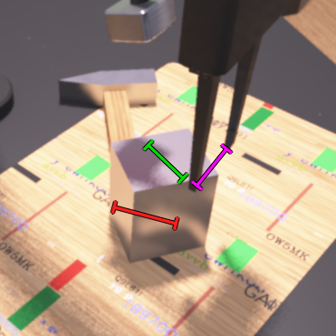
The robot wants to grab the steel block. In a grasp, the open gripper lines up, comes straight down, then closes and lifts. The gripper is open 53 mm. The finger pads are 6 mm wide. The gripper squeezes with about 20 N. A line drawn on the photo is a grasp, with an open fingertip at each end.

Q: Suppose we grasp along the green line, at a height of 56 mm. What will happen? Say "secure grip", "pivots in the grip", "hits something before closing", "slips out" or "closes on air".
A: hits something before closing
